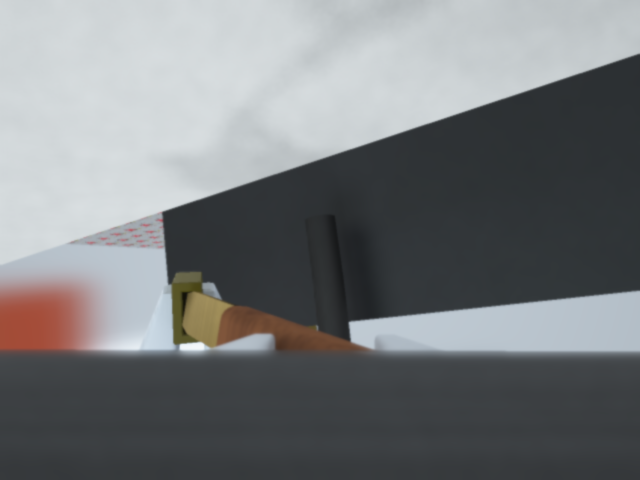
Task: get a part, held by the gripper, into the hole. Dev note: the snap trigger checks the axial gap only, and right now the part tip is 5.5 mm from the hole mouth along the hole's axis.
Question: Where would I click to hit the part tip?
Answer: (186, 309)

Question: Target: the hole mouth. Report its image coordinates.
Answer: (187, 313)

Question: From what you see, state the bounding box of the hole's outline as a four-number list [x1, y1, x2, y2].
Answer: [181, 291, 193, 334]

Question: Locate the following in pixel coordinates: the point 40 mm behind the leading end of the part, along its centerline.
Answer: (228, 329)

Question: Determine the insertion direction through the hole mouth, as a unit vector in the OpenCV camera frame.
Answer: [-0.28, -0.08, 0.96]

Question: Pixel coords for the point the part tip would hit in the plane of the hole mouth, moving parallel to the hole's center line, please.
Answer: (186, 306)

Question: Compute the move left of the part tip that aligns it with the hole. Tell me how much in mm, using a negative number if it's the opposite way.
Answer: -0.1

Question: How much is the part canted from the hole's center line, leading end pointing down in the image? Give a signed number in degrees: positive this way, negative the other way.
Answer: 2.3

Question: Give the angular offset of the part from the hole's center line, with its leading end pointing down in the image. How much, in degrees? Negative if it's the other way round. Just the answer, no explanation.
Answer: 2.3

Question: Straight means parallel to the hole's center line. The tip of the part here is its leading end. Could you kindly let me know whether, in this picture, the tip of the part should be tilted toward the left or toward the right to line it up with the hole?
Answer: The tip should be tilted toward the right.

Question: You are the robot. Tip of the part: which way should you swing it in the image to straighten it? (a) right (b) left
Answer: a

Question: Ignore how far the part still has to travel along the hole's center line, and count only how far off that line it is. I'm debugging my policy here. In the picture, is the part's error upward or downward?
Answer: Upward

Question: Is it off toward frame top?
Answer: Yes

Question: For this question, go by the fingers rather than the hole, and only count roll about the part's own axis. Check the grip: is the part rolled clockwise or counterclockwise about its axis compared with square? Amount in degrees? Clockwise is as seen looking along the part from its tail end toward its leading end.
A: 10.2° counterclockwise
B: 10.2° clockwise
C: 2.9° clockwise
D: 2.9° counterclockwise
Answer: B

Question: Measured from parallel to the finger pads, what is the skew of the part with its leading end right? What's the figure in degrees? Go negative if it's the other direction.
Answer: -37.7

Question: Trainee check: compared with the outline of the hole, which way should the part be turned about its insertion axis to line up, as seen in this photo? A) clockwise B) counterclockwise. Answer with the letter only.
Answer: B

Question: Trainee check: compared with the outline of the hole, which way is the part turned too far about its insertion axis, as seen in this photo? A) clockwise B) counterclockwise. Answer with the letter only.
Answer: A
